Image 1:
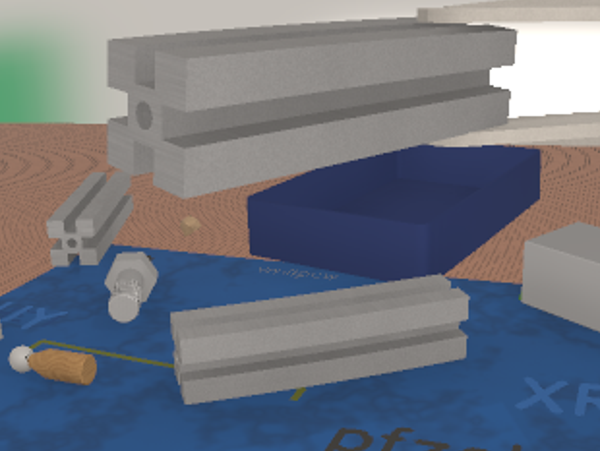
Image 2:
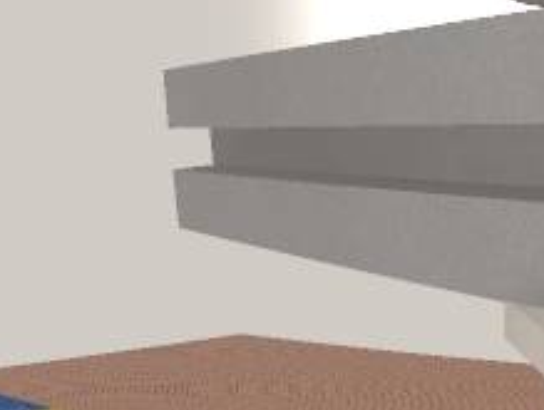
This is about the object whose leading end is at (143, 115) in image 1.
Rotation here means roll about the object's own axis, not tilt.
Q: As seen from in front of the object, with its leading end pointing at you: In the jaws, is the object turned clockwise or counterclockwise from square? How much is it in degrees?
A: 7 degrees clockwise
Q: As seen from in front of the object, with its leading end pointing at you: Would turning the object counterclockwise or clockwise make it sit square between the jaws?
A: Counterclockwise
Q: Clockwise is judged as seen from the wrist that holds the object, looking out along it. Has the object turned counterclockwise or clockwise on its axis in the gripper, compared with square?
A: Counterclockwise
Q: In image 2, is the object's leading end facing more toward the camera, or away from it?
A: Away
